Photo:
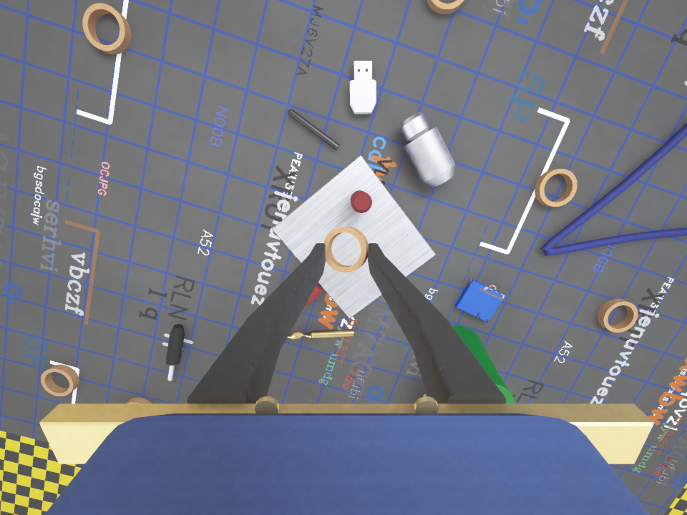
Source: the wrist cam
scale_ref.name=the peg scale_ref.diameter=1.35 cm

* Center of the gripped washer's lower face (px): (347, 248)
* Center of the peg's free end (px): (361, 202)
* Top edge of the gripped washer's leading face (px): (348, 226)
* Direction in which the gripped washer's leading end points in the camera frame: [0.32, -0.11, 0.94]
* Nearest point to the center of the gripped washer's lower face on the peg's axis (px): (363, 204)
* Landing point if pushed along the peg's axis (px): (347, 243)

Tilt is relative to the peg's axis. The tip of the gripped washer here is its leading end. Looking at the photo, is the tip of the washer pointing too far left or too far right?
It's pointing too far right.

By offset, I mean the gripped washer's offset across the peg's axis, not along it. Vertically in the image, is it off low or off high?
Low

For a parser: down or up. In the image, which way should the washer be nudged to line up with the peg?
up
